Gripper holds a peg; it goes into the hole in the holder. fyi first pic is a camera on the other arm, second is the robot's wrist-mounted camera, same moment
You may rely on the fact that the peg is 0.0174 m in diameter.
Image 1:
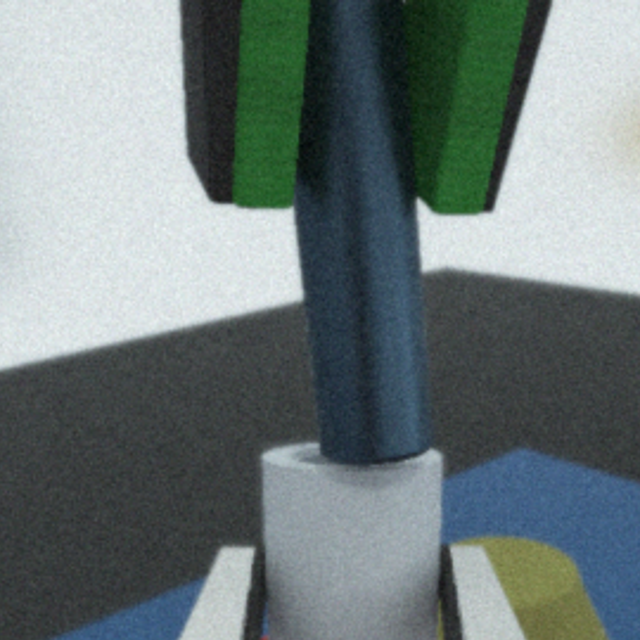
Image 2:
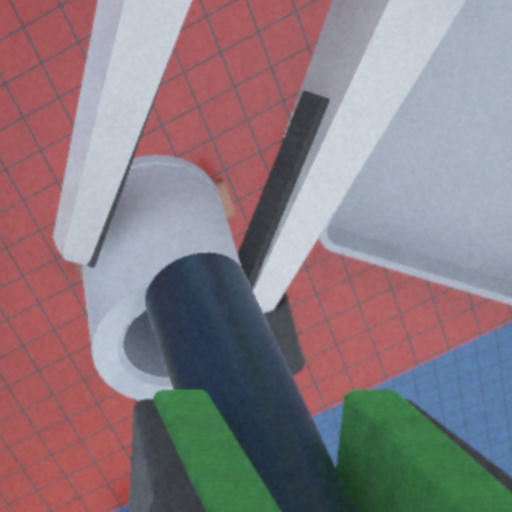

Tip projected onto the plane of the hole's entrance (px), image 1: (377, 470)
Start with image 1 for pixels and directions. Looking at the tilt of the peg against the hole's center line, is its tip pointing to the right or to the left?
Right
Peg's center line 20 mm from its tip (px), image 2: (226, 370)
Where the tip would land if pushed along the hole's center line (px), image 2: (191, 280)
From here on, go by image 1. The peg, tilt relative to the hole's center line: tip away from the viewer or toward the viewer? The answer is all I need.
Away
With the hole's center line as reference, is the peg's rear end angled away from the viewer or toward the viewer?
Toward
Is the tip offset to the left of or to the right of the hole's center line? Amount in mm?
Right, 4.1 mm
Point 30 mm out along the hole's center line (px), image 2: (201, 470)
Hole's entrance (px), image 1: (352, 455)
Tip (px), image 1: (377, 454)
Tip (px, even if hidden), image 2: (194, 289)
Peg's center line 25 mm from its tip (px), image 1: (362, 281)
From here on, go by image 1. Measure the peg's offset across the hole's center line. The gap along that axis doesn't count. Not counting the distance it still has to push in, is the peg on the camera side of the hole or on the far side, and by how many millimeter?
On the camera side, 14.3 mm.
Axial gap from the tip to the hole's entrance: 2.5 mm
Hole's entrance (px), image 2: (175, 345)
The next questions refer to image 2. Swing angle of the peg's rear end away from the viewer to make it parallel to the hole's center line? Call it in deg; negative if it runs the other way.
-2
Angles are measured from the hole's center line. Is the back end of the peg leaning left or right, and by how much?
Right, 5°
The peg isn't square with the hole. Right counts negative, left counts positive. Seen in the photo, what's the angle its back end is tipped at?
-5°
